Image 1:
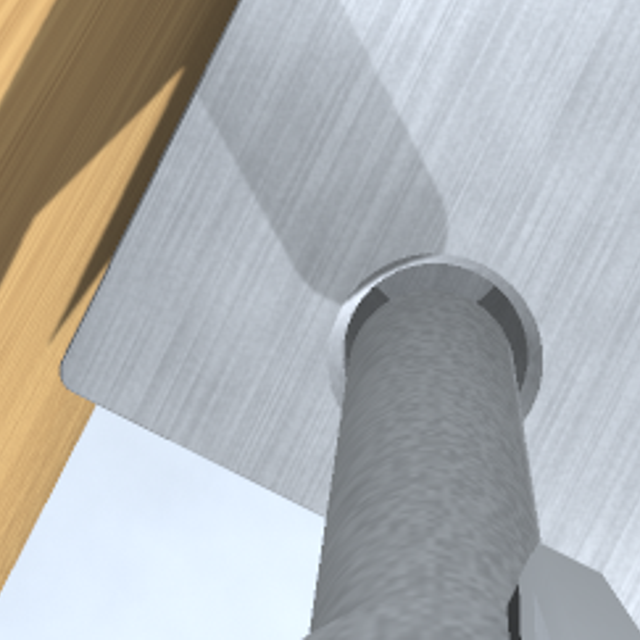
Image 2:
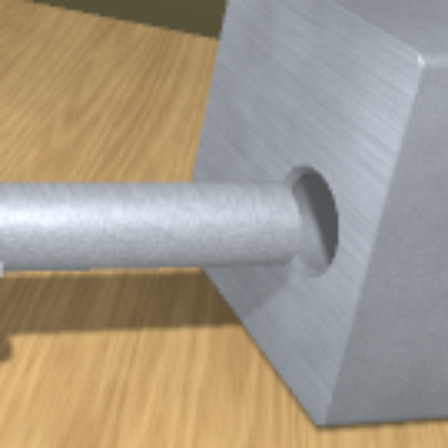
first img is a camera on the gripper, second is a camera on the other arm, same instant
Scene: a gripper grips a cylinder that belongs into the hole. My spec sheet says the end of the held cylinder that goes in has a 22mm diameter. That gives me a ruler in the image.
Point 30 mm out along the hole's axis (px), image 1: (435, 460)
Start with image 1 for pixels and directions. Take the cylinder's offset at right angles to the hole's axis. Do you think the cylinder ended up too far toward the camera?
Yes
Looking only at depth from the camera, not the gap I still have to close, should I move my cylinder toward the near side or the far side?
Toward the far side.
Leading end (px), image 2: (278, 223)
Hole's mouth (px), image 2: (306, 221)
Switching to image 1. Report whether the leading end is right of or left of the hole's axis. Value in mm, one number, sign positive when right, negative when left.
-1
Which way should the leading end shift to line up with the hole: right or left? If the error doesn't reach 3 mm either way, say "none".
none
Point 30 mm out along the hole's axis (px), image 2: (204, 222)
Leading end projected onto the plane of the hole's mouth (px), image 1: (431, 350)
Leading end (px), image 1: (431, 372)
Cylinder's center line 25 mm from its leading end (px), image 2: (192, 224)
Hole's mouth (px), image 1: (435, 360)
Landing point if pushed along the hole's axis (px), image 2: (303, 222)
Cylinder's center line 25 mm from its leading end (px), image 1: (431, 459)
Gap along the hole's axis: 8 mm
